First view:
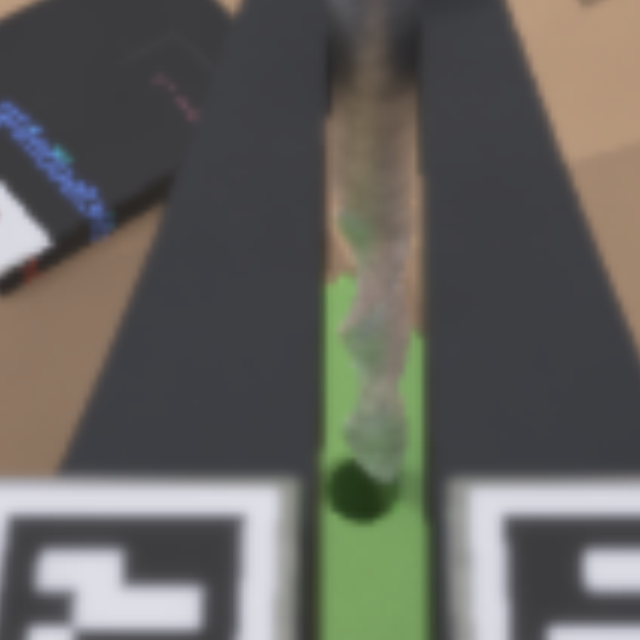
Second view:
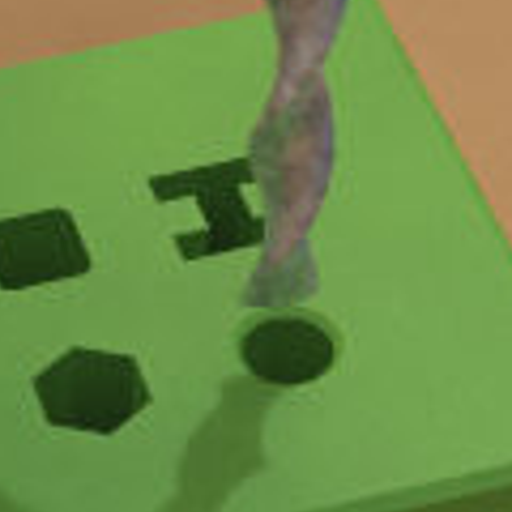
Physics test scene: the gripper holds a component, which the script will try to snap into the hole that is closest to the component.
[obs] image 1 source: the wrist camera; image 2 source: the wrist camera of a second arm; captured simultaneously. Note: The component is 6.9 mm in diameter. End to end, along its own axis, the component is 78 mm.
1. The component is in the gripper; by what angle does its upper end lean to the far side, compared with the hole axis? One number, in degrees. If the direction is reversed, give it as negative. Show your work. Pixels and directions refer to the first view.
If it were straight, the component would be seen about 31° from end-on
It's seen about 31° from end-on
Its upper end leans 31 - 31 = 0°
Answer: 0

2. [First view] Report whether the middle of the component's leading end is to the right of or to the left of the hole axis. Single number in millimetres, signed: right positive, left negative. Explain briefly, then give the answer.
Leading end at [373, 458], hole at [363, 486]
Gap along the axis ≈ 6.9 mm
Pushed straight in, it lands at [373, 492]
Its miss has a component of 10.6 px right
Scale that way ≈ 9.44 px/mm
Offset = 10.6 / 9.44 = 1.1 mm
Answer: 1.1

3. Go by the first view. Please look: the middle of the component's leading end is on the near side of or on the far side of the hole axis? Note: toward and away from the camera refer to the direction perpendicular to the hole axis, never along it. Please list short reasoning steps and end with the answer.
The first view: leading end at [373, 458], hole at [363, 486]
The second view: leading end at [278, 293], hole at [288, 345]
Let g be the gap along the axis, d the offset away from the first view's camera, and s the offset to the right in the first view
s ≈ 1.1 mm
In the first view it looks 2.8 mm out along the axis: 0.5 g + 0.86 d - 0.01 s = 2.8
In the second view it looks 4.1 mm out along the axis: 0.69 g - 0.25 d - 0.68 s = 4.1
Solving: g = 6.8 mm, d = -0.7 mm
Answer: Near side
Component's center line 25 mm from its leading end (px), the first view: [373, 315]
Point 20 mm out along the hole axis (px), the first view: [362, 380]
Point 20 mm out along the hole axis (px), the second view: [303, 167]
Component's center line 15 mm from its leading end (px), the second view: [289, 155]
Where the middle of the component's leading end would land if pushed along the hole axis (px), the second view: [274, 351]
